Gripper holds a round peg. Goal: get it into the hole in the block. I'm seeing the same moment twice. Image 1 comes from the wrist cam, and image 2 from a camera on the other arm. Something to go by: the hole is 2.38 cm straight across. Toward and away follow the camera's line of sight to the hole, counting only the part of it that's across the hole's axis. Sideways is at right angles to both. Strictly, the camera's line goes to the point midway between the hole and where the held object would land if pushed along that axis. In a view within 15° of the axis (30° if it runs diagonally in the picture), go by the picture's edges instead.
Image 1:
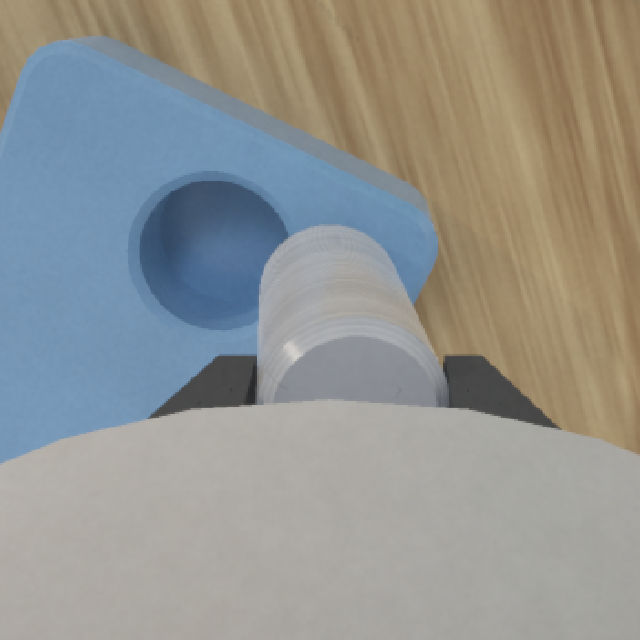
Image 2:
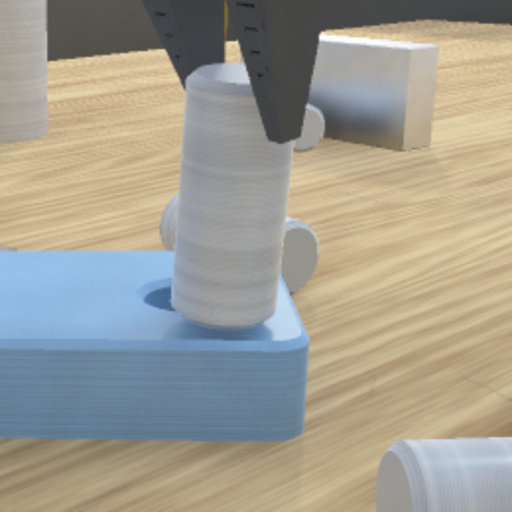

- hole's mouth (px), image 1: (214, 259)
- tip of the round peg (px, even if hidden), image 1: (329, 290)
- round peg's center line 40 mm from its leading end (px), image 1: (348, 385)
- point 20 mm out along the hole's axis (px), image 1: (192, 296)
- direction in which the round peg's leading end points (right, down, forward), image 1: [-0.09, -0.37, 0.93]
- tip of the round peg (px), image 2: (222, 312)
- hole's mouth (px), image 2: (198, 294)
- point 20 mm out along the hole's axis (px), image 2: (200, 204)
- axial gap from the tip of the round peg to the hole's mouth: 1.9 mm
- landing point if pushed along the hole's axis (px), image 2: (222, 320)
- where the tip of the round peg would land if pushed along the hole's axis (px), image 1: (329, 287)
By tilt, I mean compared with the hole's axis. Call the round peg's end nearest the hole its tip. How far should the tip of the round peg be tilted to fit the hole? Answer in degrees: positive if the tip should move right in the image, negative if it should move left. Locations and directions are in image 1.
+5°
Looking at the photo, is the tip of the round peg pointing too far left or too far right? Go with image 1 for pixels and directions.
It's pointing too far left.
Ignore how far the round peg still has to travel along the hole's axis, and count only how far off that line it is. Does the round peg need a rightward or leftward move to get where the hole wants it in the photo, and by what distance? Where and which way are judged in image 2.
Leftward, 5.1 mm
